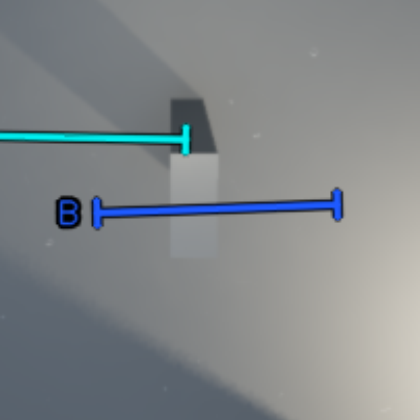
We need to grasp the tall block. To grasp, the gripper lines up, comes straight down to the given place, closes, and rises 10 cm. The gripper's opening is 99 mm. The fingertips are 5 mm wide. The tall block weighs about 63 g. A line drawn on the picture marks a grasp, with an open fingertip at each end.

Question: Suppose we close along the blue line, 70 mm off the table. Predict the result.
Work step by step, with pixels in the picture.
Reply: Open fingertips: [97, 213] and [337, 204]
Way in: clear.
The fingers overlap it by 45 mm from their tips.
Width at the pads: 20 mm
Once gripped, the pads press on it head-on.
Weight: about 63 g
Center of mass: [189, 164], 17 mm horizontally from the middle of where it's gripped
The pads can hold that.
Answer: It's held firmly, and lifts cleanly.
